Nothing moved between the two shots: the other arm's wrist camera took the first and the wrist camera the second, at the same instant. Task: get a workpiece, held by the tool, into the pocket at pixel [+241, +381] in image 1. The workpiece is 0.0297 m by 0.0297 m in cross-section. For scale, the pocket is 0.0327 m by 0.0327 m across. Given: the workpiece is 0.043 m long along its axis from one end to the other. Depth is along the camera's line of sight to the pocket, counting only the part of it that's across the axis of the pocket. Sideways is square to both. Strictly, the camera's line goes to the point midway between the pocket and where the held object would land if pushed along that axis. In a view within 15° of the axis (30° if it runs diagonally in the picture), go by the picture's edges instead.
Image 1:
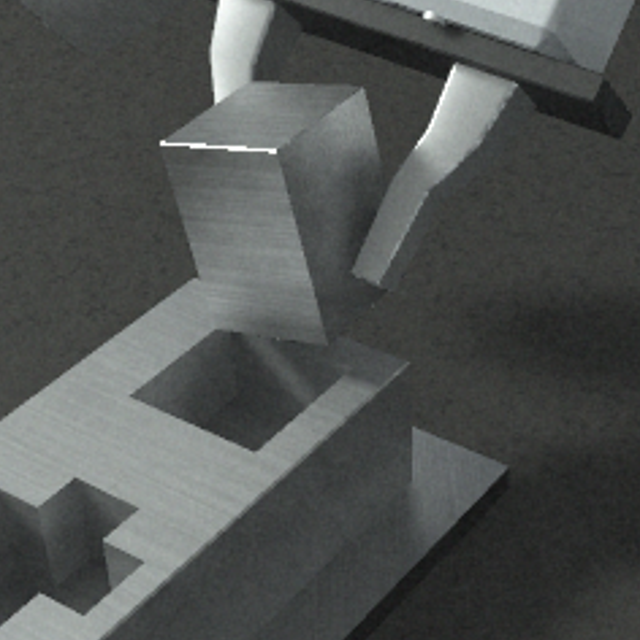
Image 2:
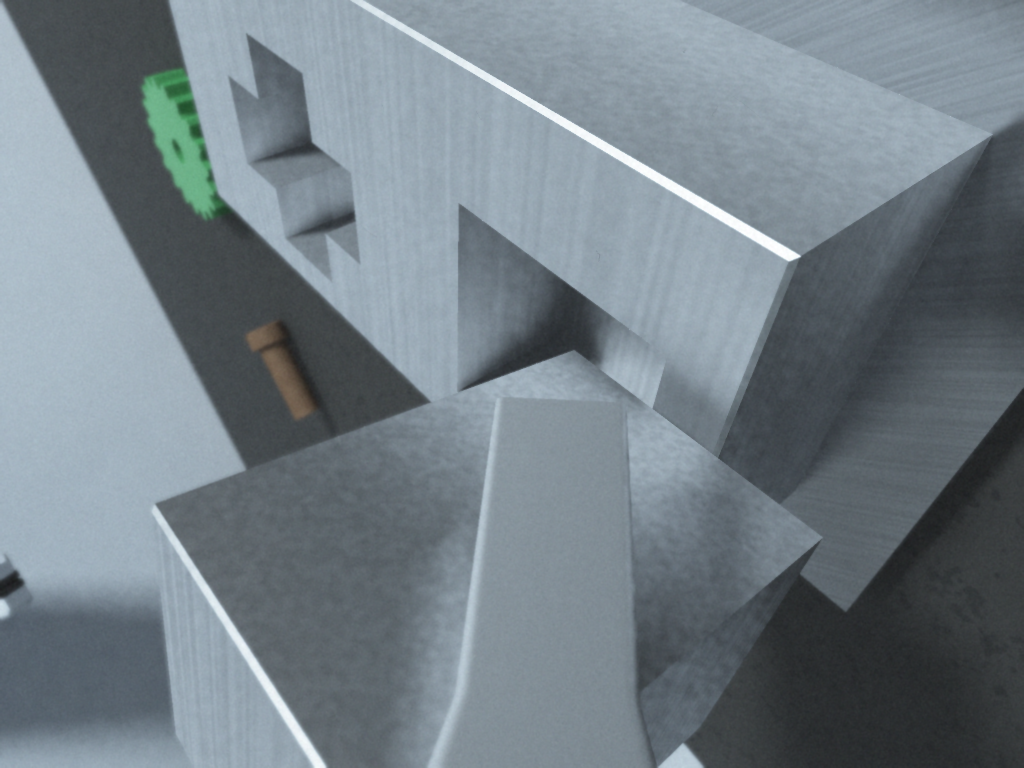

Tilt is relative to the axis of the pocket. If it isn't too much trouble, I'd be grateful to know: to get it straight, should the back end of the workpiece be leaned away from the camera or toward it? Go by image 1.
Toward
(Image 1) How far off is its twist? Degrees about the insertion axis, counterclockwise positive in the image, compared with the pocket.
+2
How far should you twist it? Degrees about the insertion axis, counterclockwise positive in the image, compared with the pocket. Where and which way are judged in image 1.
-2
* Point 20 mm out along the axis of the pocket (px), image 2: (406, 457)
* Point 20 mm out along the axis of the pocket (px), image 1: (234, 302)
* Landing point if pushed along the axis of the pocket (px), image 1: (313, 328)
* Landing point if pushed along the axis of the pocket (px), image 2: (681, 505)
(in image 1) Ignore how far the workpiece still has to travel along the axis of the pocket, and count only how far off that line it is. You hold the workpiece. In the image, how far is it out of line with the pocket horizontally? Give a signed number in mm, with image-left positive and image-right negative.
-15.8 mm
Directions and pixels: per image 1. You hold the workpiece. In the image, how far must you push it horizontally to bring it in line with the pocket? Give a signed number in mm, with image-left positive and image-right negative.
+15.8 mm
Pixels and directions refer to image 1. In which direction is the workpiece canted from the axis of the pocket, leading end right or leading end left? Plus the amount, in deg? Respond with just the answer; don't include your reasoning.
Right, 10°
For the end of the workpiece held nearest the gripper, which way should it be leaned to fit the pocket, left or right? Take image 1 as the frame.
right
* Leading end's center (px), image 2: (640, 538)
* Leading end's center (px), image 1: (311, 302)
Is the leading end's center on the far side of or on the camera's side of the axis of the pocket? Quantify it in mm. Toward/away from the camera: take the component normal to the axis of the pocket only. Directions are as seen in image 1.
Far side, 17.0 mm
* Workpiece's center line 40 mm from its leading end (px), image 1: (265, 128)
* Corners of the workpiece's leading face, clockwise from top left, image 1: (215, 330), (296, 262), (407, 275), (328, 347)
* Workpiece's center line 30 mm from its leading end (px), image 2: (406, 689)
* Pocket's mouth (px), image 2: (539, 377)
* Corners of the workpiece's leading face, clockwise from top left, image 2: (576, 349), (825, 535), (702, 724), (518, 540)
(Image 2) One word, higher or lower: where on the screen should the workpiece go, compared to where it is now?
higher
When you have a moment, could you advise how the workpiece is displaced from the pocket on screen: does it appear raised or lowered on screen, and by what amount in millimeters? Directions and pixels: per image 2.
Lowered, 21.3 mm
